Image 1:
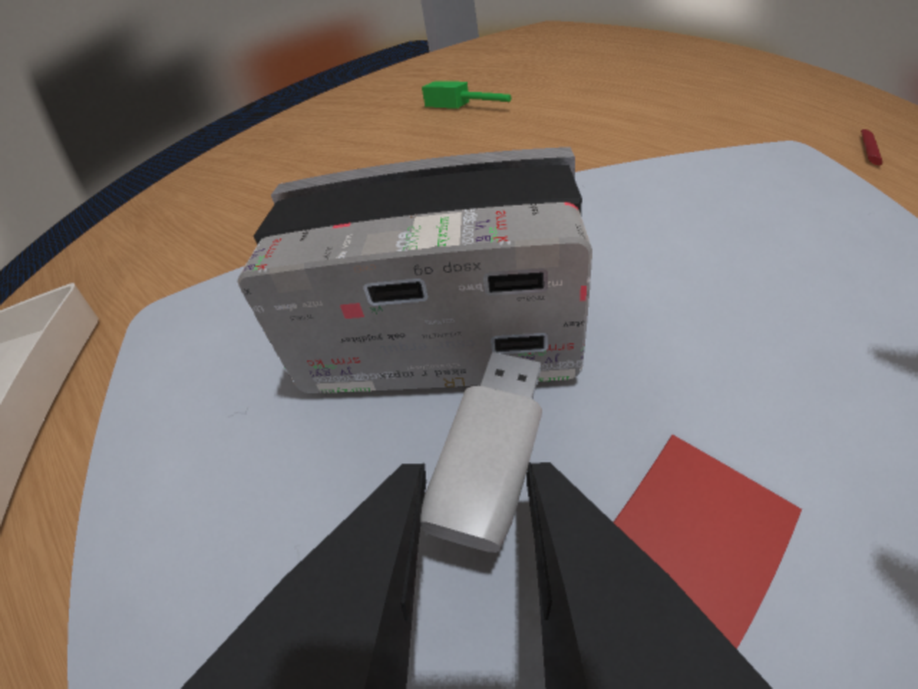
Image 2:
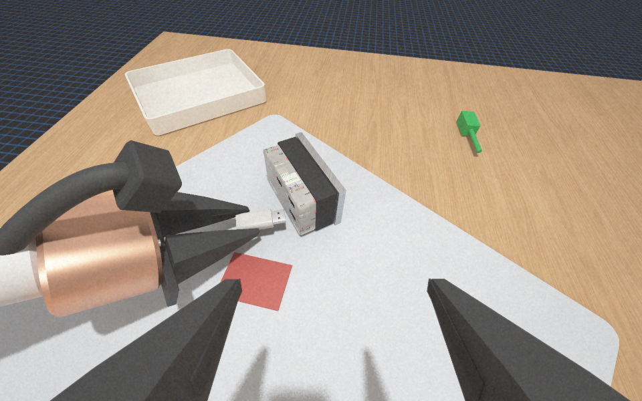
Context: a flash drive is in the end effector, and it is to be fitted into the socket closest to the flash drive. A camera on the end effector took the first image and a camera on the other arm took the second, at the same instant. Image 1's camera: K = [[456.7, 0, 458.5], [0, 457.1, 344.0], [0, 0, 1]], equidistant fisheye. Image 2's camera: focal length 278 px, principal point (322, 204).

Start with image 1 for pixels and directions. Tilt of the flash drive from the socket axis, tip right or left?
right
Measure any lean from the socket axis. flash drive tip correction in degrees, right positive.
-17
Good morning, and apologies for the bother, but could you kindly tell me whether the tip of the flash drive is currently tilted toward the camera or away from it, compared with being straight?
Toward
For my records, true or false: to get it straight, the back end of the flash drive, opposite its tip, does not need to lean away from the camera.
True
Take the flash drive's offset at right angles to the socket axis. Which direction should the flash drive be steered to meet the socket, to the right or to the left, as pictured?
It should be steered to the right.
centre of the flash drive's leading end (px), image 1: (516, 362)
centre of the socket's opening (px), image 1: (519, 343)
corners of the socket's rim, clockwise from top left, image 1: (493, 338), (544, 335), (544, 348), (495, 352)
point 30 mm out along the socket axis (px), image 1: (527, 448)
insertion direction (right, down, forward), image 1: [0.03, -0.73, 0.69]
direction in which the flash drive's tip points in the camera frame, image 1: [0.31, -0.73, 0.60]
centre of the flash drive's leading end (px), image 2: (285, 215)
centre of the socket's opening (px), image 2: (292, 214)
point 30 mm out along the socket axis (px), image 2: (262, 226)
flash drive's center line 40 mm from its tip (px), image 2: (241, 223)
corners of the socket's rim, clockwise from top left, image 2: (289, 208), (295, 217), (295, 220), (289, 211)
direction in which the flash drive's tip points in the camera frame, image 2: [0.98, -0.16, 0.14]
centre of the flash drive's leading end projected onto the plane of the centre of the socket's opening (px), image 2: (291, 213)
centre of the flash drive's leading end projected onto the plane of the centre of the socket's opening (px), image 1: (514, 341)
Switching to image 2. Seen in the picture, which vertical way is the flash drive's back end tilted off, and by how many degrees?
Up, 13°
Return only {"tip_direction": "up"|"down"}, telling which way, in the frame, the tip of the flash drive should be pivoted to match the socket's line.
{"tip_direction": "up"}
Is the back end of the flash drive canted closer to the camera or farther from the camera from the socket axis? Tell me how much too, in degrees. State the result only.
farther, 11 degrees
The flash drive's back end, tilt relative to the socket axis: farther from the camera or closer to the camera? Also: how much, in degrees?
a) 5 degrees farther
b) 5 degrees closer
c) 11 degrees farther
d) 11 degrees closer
c
